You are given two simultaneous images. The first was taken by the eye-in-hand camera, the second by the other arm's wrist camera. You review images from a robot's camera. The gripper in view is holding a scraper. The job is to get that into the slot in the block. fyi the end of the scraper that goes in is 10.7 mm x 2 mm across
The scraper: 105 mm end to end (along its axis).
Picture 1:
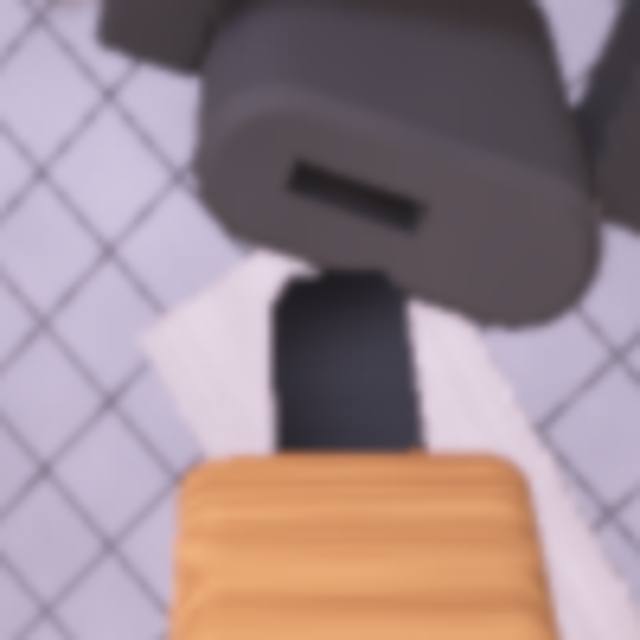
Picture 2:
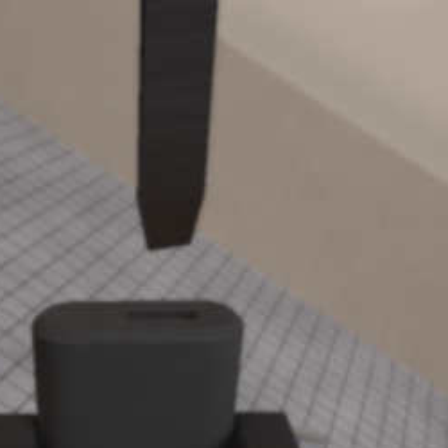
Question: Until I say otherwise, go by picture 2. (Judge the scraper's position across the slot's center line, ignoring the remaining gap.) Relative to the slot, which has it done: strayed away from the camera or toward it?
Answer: away

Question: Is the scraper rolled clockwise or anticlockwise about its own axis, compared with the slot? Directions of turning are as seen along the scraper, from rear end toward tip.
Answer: anticlockwise

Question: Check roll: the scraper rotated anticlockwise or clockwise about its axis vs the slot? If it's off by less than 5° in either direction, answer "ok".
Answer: anticlockwise

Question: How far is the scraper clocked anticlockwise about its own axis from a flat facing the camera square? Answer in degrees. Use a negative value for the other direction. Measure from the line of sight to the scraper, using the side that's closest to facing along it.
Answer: 25.8

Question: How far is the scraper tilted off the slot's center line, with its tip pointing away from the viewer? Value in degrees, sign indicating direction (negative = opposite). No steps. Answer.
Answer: 1.4
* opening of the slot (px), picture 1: (356, 197)
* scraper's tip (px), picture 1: (336, 275)
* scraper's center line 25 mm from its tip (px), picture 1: (345, 403)
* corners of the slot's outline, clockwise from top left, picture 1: (296, 158), (430, 204), (416, 236), (283, 190)
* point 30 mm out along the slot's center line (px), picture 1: (365, 347)
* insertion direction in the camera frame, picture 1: [0.04, -0.56, 0.83]
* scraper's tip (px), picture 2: (168, 247)
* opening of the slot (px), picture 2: (161, 315)
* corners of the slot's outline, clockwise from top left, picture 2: (126, 311), (196, 311), (198, 318), (126, 319)
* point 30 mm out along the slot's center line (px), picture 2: (169, 124)
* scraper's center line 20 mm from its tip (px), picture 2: (174, 116)
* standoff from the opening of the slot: 10.6 mm
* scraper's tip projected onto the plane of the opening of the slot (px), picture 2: (165, 307)
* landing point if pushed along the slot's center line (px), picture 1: (334, 226)

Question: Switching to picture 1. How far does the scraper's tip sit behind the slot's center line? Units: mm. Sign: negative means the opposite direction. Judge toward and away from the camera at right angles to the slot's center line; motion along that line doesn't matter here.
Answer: 2.3

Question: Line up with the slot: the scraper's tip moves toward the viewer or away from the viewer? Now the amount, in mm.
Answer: toward, 2.3 mm
